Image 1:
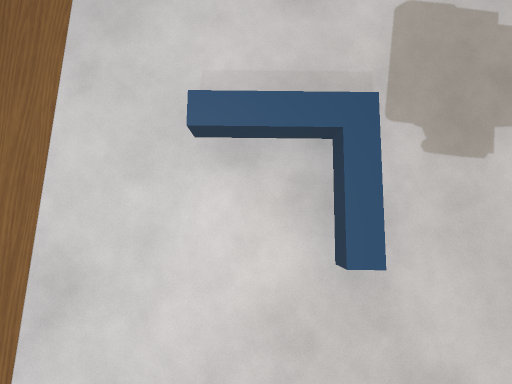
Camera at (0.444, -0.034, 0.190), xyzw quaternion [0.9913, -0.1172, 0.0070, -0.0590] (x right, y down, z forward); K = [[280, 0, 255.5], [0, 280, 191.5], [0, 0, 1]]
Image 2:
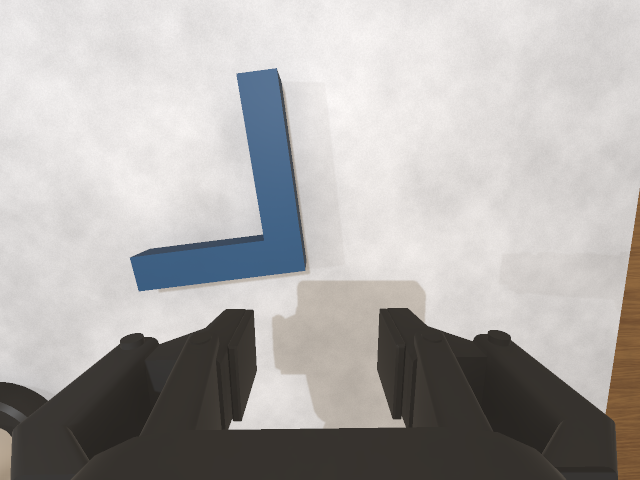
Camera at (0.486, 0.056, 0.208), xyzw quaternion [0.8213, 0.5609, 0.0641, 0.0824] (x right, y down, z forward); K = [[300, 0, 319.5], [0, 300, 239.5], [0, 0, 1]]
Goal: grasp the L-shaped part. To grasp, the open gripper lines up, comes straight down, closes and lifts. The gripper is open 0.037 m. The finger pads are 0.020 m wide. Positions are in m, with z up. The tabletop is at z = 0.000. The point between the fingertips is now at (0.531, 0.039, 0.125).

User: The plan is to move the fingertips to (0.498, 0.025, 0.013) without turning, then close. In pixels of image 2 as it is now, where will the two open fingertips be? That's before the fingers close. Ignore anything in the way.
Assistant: (250, 212) and (307, 212)

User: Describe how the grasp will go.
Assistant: It's held firmly, and lifts cleanly.

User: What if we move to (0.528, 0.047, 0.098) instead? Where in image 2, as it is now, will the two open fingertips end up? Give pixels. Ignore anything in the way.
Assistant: (286, 289) and (381, 288)

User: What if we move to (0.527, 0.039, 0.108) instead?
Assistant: (260, 306) and (364, 305)

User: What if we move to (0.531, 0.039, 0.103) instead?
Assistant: (267, 308) and (365, 308)

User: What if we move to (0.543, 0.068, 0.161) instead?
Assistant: (386, 448) and (582, 446)

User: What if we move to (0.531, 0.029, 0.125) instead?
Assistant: (225, 351) and (347, 350)

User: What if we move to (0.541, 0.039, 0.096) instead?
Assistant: (280, 324) and (371, 323)
